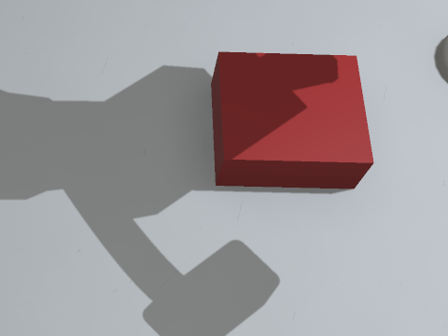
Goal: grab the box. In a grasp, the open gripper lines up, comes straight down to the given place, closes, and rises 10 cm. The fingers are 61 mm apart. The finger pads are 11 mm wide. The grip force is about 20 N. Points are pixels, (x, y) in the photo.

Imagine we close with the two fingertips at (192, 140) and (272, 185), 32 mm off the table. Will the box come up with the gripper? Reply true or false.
false
